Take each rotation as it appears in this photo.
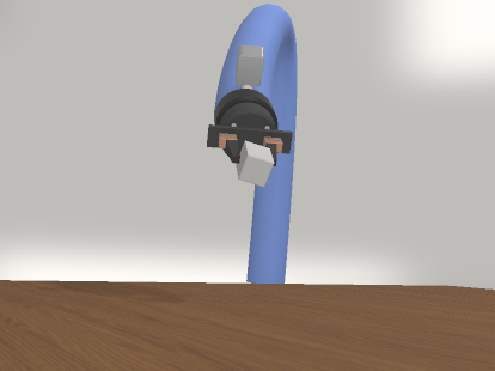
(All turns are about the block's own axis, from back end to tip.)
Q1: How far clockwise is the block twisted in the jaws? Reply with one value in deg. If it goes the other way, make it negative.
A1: 13.7
